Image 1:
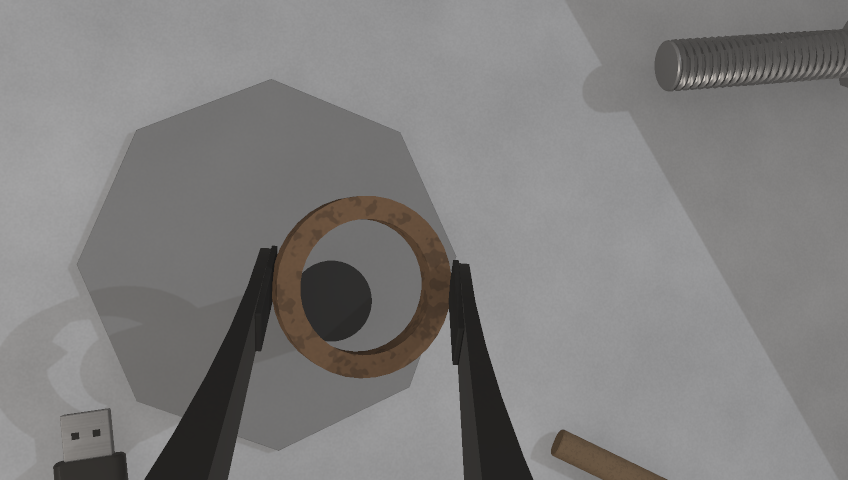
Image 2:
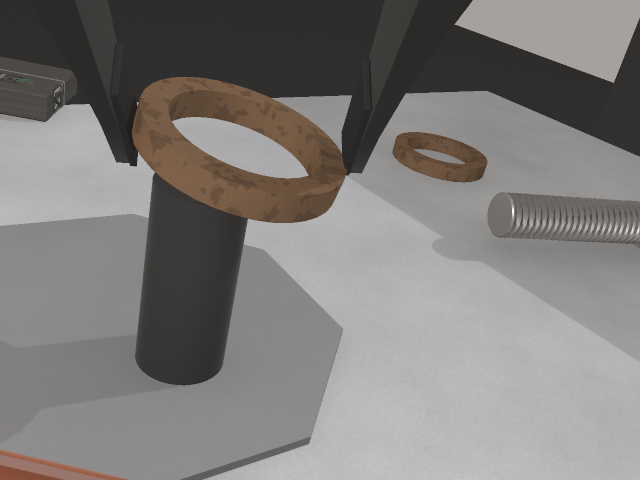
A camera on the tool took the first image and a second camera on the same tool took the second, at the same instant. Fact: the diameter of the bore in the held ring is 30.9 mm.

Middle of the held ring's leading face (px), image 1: (359, 285)
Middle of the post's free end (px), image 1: (331, 300)
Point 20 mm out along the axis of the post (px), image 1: (339, 296)
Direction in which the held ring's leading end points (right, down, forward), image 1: [-0.36, -0.01, 0.93]
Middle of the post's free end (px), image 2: (203, 183)
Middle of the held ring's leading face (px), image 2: (237, 159)
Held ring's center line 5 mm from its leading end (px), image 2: (245, 137)
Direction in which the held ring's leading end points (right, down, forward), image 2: [-0.38, 0.78, 0.51]
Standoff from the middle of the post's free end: 4 mm
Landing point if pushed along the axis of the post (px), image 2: (234, 179)
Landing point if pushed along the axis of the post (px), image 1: (357, 286)
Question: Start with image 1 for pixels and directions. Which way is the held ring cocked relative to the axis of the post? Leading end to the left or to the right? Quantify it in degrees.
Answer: 10° left
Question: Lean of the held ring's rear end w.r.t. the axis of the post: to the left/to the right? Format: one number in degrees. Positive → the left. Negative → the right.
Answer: -10
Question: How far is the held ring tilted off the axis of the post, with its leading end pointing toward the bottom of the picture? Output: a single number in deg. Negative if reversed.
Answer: -7
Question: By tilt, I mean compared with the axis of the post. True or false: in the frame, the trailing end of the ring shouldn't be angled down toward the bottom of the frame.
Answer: True
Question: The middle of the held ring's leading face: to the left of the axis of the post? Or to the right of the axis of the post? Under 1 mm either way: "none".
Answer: Right
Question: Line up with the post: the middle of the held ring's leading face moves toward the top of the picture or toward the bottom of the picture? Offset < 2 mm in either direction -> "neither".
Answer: Down
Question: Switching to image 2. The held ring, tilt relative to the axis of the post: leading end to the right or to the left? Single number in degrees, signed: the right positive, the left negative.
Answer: -10
